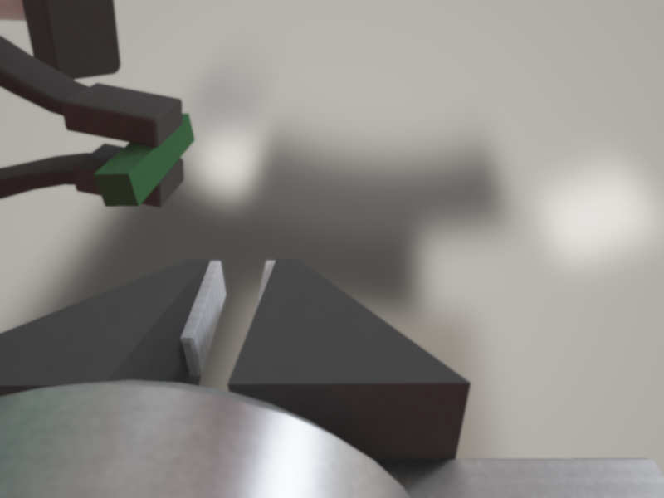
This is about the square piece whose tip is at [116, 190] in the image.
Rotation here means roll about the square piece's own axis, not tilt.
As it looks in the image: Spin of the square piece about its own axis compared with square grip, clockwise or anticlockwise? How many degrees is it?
12 deg anticlockwise
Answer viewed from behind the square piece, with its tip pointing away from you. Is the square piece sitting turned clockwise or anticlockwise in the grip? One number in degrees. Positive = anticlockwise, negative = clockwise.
-12
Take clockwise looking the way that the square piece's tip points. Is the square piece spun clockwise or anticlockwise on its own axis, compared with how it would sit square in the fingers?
Clockwise
